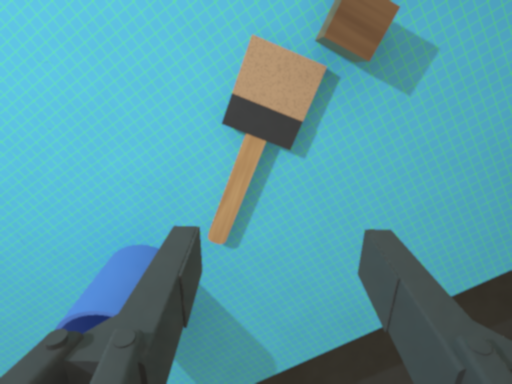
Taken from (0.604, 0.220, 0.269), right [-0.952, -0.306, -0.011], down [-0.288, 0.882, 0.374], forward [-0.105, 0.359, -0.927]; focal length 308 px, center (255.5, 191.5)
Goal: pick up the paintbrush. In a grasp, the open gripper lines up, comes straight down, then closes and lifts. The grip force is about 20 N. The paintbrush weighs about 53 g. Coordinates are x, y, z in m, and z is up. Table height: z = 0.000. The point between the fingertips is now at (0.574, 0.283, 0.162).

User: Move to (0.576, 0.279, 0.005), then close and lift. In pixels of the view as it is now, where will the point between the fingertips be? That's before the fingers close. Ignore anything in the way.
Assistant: (268, 147)

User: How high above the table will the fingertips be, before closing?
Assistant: 0.005 m

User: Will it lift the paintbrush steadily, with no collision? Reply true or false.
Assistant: true
